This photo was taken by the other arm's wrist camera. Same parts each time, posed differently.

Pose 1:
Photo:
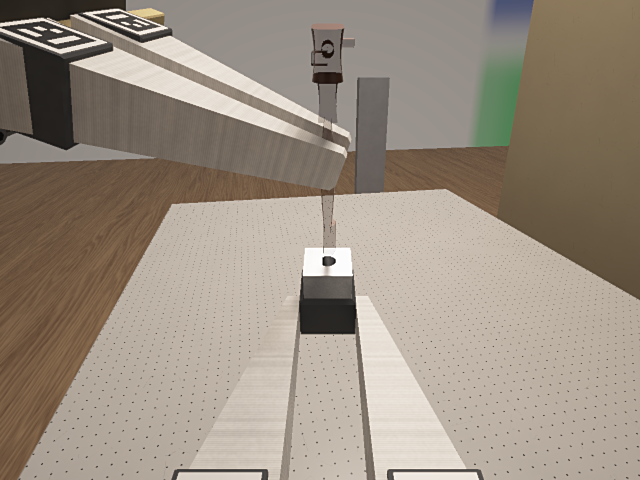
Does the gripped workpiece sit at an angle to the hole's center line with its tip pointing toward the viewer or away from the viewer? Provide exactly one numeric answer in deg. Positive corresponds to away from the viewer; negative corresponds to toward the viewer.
0
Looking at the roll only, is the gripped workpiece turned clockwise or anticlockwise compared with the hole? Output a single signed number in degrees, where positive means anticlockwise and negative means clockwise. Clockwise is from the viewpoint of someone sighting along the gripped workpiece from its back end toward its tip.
0
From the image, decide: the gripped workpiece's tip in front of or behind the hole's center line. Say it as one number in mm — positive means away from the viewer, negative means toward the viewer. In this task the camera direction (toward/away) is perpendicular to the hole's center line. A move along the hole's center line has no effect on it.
0.0
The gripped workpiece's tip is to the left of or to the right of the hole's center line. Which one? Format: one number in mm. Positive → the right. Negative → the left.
0.0

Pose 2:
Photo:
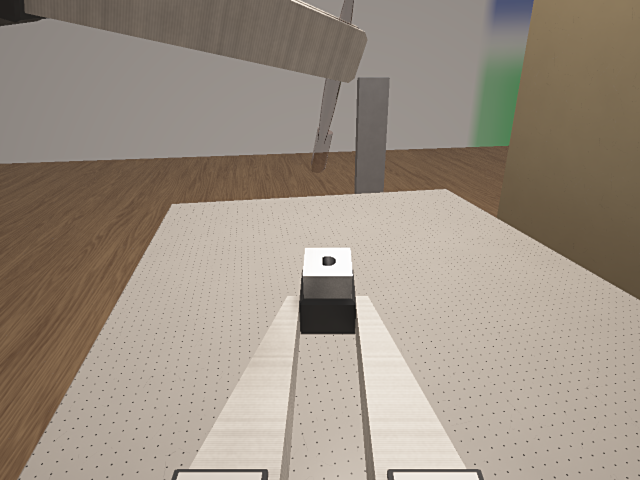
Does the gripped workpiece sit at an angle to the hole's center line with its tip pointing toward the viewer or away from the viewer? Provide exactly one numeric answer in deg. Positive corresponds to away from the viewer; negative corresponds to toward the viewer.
-1
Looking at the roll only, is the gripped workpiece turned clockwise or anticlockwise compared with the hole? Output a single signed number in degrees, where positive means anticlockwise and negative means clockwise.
3
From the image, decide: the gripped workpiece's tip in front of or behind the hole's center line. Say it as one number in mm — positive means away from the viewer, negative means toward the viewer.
0.1
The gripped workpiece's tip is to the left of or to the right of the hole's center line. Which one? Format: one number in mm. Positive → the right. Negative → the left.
-3.2

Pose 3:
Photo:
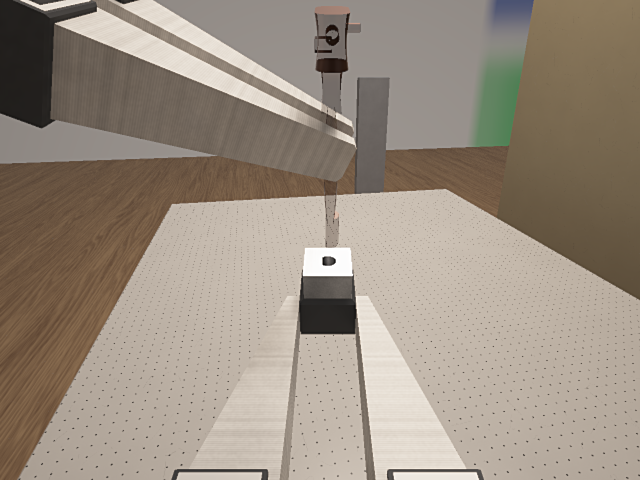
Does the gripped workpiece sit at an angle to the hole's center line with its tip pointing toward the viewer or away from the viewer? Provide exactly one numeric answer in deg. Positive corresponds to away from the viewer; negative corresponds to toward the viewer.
3
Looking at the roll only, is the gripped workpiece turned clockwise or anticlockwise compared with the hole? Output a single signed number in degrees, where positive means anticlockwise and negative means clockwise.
0
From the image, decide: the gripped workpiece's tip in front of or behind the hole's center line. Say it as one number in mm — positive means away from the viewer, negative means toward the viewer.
-1.0
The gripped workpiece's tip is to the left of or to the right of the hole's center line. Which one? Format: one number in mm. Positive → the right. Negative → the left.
0.7

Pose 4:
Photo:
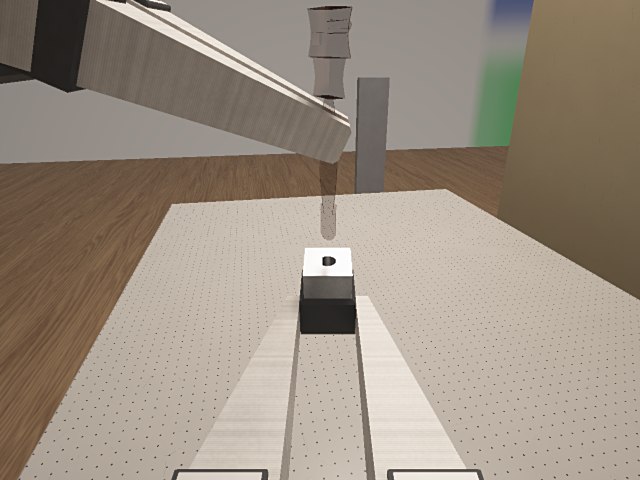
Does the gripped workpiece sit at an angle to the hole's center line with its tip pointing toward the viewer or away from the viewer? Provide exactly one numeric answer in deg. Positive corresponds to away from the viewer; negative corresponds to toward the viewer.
-6
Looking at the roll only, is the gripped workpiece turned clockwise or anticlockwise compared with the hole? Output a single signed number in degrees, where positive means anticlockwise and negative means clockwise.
29
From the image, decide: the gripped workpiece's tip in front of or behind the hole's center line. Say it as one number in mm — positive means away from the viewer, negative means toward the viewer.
3.0
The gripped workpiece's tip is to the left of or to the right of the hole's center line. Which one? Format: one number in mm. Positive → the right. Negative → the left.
0.0

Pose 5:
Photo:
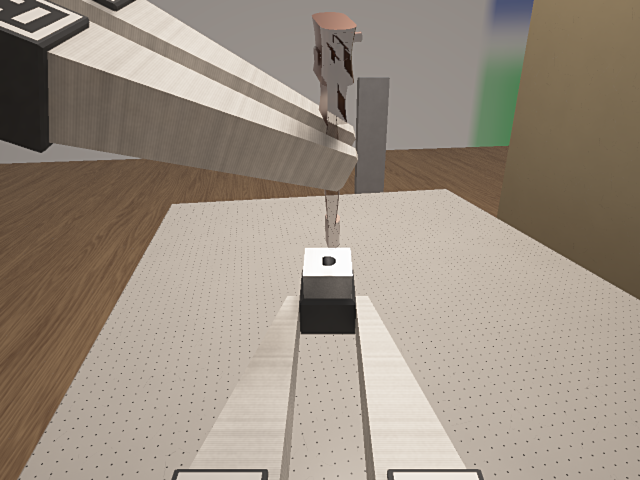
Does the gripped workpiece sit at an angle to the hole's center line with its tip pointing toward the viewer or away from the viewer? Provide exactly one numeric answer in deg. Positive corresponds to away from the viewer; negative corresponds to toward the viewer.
9
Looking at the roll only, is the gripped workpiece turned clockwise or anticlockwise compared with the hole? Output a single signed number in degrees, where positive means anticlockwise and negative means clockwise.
13
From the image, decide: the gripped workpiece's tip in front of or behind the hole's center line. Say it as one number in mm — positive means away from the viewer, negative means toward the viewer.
-0.1
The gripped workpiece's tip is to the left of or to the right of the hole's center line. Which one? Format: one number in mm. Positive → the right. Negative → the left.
1.1

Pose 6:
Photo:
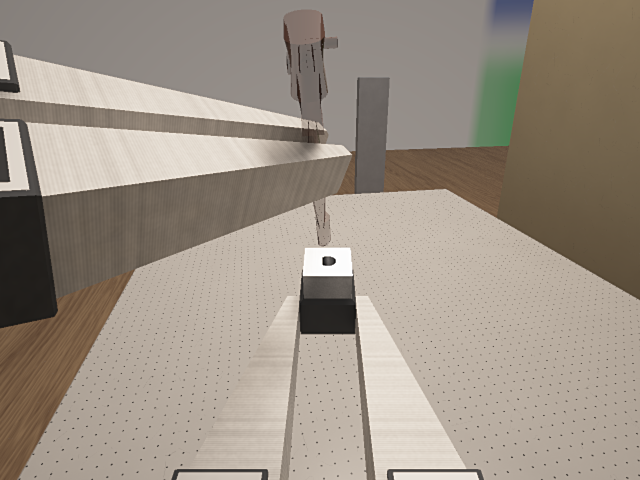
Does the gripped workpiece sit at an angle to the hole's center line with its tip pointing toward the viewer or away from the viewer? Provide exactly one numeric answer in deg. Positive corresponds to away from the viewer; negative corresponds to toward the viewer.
18
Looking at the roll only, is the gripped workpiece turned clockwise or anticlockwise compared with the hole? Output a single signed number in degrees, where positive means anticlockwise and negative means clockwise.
3
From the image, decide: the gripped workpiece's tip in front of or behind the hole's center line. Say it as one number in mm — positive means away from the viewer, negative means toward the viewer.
-0.8
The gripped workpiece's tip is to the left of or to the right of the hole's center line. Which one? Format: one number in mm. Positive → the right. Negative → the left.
-1.4

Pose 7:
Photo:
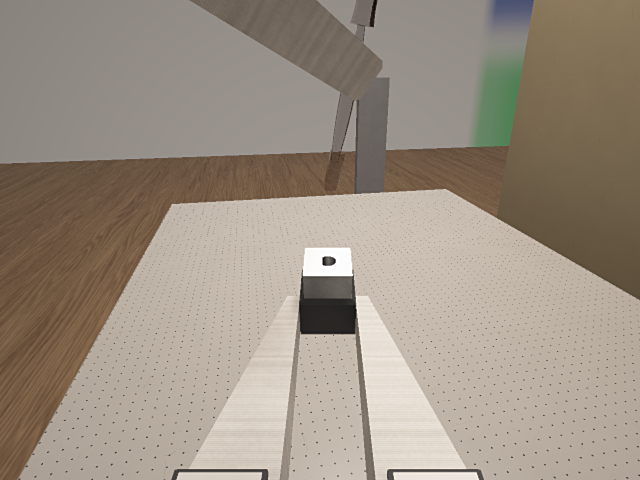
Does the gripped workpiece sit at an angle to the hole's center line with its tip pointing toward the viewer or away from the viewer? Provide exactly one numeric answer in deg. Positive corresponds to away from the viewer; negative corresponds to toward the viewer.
-5
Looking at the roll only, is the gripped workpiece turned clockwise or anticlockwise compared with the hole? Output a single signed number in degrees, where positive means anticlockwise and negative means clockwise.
1
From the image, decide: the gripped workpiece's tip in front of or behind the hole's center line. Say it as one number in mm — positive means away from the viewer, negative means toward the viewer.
1.5
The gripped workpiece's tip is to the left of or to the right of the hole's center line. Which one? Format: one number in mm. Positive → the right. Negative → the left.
0.3

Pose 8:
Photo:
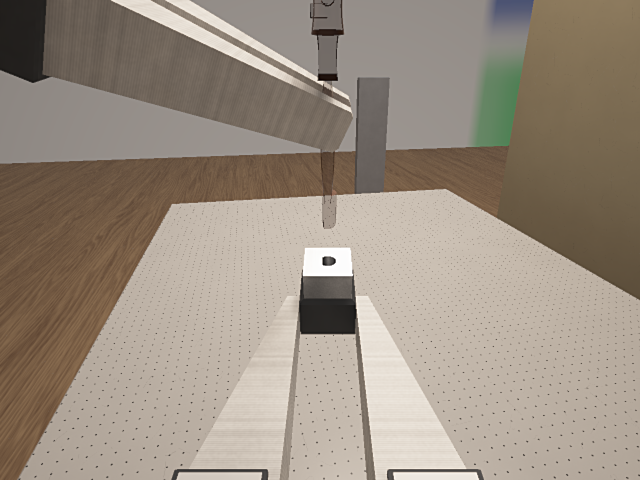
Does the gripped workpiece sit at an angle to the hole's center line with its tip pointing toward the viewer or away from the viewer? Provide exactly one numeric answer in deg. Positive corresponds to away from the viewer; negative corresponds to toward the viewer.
0
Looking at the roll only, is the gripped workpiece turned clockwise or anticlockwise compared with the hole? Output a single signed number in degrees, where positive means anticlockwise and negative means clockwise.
0
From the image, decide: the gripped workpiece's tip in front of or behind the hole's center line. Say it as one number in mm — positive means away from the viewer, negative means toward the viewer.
0.0
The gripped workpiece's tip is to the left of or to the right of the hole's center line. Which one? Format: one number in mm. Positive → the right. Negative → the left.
0.0
